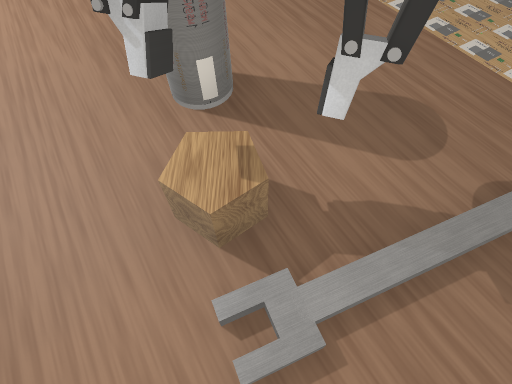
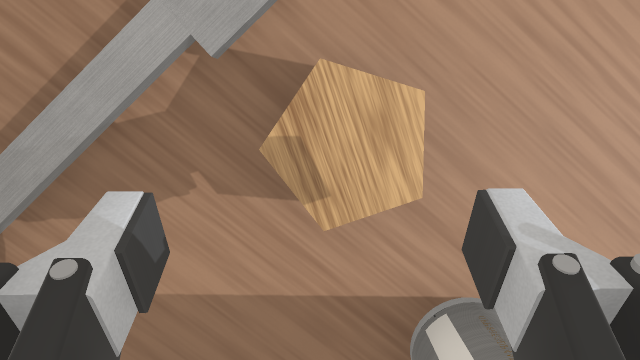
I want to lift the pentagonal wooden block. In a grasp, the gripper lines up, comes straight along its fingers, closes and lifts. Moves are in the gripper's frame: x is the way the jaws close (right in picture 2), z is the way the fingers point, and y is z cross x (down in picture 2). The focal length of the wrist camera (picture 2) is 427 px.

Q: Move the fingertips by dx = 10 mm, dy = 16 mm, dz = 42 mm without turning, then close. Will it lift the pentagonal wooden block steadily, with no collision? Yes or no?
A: No

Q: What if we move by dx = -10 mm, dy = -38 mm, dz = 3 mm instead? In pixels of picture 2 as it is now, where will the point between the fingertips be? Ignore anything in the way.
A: [267, 72]

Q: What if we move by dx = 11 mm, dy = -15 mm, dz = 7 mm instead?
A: [360, 155]

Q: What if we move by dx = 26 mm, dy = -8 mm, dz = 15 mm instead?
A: [410, 159]

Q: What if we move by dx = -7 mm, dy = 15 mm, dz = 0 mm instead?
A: [291, 263]

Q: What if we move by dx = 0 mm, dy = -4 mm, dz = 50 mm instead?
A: [315, 115]

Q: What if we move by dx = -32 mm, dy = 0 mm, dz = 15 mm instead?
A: [201, 186]

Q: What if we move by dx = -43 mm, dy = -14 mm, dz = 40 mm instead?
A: [175, 102]
